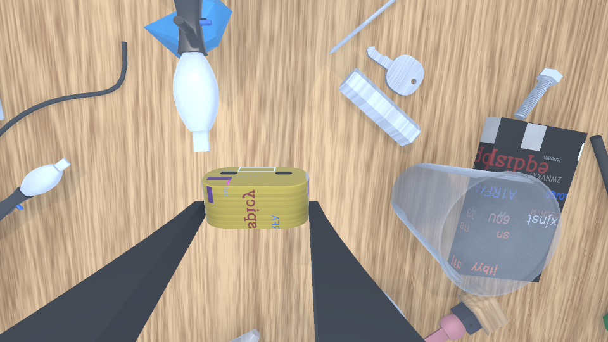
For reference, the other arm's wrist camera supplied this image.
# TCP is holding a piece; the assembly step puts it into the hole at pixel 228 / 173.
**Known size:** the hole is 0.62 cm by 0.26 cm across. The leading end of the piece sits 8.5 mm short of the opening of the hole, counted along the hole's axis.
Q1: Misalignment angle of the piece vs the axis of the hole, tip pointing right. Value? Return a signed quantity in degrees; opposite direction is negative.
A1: -1.4

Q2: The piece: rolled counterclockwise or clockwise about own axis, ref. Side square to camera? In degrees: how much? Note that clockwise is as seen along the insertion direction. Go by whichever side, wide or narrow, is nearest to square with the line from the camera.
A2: Can't tell exactly from this view: probably between 23.0° clockwise and 6.0° counterclockwise. I'd look again from closer, or from another side.

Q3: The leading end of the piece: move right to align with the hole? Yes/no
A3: Yes

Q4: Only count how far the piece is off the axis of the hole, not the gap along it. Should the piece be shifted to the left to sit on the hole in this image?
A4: No

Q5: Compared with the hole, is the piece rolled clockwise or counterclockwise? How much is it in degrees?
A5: Hard to tell from this view: somewhere between 18.0° clockwise and 10.0° counterclockwise. A closer look or another angle would help.

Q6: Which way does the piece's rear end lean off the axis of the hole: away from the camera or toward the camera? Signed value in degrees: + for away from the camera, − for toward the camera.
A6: 13.9

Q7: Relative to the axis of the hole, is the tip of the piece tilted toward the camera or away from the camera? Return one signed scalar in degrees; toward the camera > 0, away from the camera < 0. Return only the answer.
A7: 13.9

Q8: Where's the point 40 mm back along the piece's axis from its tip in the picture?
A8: (190, 32)

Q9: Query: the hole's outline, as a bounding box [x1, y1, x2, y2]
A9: [220, 171, 237, 174]

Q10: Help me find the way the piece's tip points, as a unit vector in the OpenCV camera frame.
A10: [0.05, 0.99, 0.14]

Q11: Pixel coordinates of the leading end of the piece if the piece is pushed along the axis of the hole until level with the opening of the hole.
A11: (204, 173)

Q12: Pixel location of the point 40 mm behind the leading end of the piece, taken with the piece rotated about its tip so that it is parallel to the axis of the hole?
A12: (185, 25)
